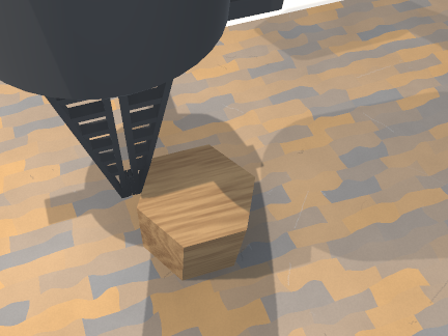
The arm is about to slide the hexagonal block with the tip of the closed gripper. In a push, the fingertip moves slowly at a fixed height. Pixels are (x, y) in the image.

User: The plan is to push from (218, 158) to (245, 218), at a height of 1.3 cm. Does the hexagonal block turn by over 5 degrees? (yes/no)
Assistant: yes

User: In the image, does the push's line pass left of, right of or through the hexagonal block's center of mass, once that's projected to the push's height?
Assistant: Right of it
